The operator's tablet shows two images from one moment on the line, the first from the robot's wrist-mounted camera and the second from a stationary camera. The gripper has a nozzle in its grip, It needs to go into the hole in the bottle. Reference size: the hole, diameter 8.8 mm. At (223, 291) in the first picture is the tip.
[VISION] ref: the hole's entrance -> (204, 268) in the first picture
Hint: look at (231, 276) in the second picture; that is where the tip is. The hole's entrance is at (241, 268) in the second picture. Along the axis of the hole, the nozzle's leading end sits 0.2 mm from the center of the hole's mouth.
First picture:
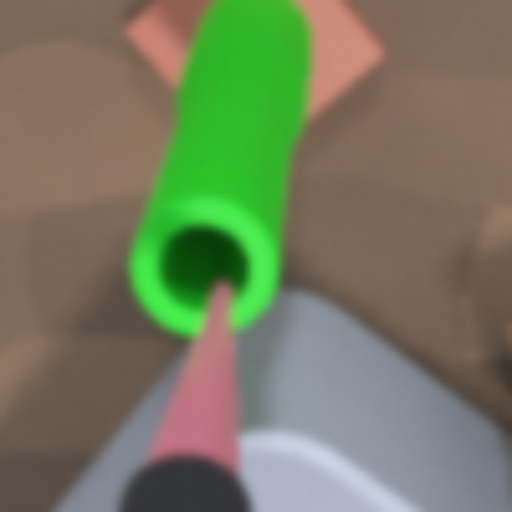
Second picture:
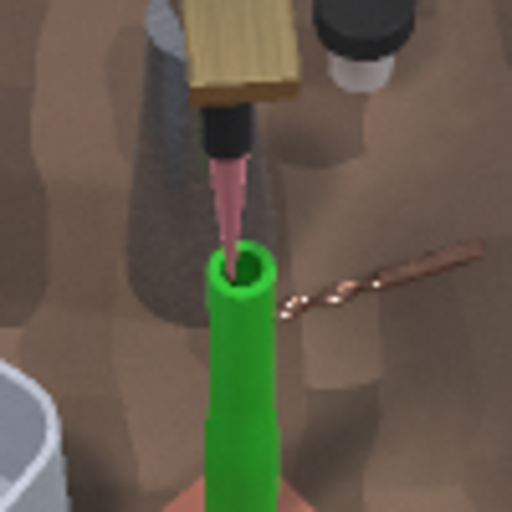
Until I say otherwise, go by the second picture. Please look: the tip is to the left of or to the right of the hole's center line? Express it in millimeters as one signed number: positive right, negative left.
-2

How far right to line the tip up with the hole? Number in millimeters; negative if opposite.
2

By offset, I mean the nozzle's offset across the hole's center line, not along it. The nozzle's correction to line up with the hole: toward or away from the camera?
Away

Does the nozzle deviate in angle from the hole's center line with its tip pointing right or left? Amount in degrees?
1° right
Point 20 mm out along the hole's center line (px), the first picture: (188, 339)
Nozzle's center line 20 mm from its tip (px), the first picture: (211, 367)
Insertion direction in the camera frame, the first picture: [-0.03, -0.36, 0.93]
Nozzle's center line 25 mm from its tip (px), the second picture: (229, 210)
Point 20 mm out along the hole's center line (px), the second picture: (241, 215)
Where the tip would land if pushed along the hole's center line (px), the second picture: (231, 276)
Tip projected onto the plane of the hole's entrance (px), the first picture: (223, 291)
